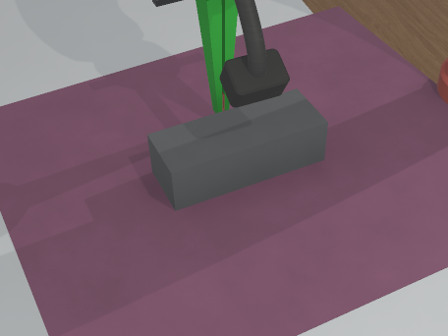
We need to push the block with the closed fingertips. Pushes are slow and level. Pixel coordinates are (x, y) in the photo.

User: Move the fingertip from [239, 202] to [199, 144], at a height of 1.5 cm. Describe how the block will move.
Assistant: It slides, and turns clockwise by about 40° (seen from above).
